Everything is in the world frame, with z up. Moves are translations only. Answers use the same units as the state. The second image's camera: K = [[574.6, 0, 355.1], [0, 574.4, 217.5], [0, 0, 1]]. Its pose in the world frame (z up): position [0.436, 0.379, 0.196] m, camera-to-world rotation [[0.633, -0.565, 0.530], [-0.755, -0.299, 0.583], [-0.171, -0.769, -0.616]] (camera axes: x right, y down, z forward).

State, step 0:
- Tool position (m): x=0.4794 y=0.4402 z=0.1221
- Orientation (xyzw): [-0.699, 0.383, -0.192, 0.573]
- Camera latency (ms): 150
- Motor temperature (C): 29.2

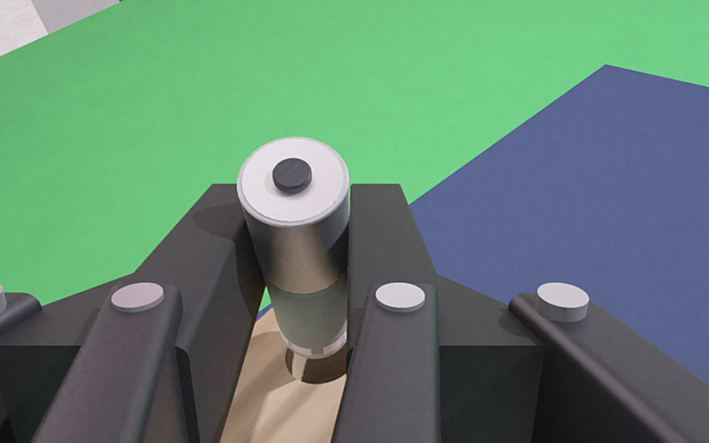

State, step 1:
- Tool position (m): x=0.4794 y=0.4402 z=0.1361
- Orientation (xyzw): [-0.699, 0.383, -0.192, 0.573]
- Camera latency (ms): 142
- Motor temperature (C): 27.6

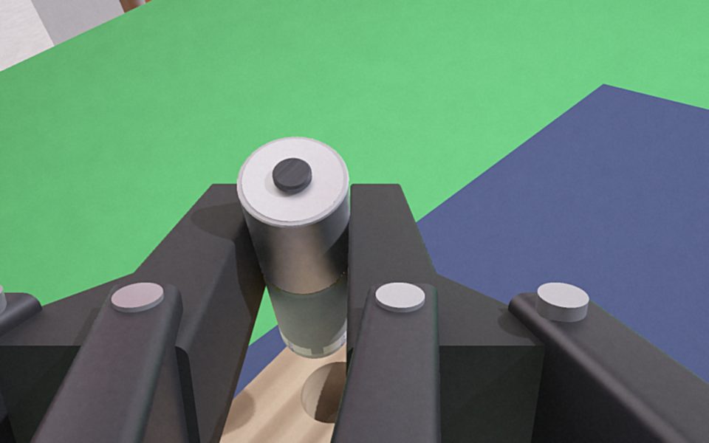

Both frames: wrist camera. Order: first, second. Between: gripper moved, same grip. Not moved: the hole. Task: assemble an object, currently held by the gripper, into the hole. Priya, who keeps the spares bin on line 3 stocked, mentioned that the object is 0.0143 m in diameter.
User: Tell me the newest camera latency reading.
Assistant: 142 ms
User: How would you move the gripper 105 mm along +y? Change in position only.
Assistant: x=0.0000 y=0.1050 z=0.0000
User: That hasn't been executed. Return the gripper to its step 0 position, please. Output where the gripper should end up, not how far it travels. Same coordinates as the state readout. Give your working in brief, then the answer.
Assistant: Now at x=0.4794 y=0.4402 z=0.1361
Move by x=0.0000 y=0.0000 z=-0.0140
x: 0.4794 + 0.0000 = 0.4794
y: 0.4402 + 0.0000 = 0.4402
z: 0.1361 - 0.0140 = 0.1221
Final answer: x=0.4794 y=0.4402 z=0.1221
